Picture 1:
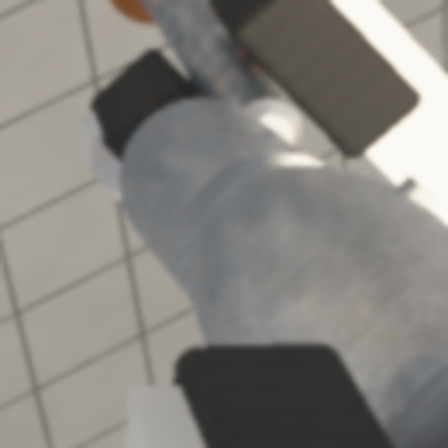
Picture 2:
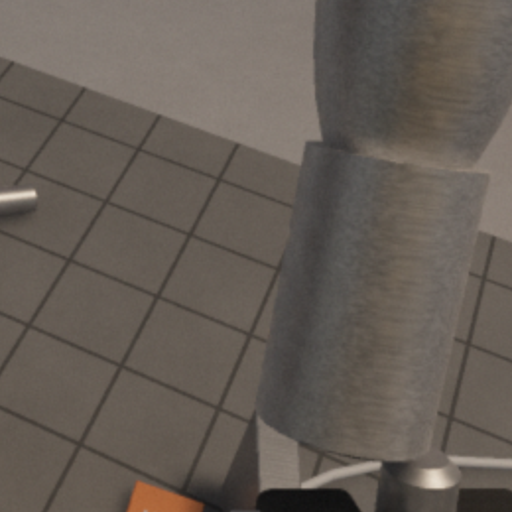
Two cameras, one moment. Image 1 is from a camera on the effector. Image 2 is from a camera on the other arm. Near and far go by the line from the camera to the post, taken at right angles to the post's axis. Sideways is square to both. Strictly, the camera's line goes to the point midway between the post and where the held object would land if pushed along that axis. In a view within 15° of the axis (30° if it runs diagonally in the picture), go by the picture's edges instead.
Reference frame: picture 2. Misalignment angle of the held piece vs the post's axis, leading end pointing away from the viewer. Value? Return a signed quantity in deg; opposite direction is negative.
-11

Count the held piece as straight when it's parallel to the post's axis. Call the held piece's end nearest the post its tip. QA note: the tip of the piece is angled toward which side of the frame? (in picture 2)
Left

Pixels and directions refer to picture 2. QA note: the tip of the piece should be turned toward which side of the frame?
Right

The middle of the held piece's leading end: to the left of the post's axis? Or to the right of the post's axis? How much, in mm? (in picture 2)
left, 7.0 mm

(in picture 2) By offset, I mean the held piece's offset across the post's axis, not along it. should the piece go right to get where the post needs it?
yes
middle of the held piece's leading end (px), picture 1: [201, 180]
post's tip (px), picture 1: [269, 137]
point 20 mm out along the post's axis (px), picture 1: [337, 239]
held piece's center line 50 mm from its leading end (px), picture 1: [391, 358]
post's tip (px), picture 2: [422, 456]
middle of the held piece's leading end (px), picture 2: [339, 428]
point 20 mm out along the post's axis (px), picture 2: [455, 237]
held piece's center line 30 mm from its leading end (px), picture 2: [410, 85]
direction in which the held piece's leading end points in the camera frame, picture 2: [-0.14, 0.98, 0.17]
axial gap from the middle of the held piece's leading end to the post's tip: 1.6 mm
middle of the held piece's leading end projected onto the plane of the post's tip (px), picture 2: [337, 444]
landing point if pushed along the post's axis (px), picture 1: [197, 173]

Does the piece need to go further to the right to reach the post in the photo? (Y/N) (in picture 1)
Y

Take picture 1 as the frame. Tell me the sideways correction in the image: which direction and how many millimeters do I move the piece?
Right, 7.0 mm
